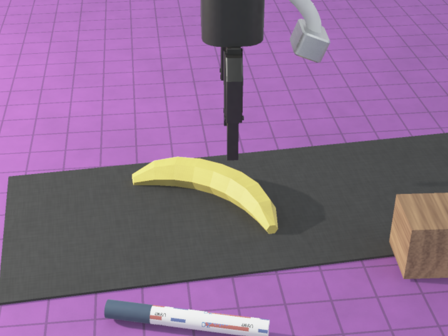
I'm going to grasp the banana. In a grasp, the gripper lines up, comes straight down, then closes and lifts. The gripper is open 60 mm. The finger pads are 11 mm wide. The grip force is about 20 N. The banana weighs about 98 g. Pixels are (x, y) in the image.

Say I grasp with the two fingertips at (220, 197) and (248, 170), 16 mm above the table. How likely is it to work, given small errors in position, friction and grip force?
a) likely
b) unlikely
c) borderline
c
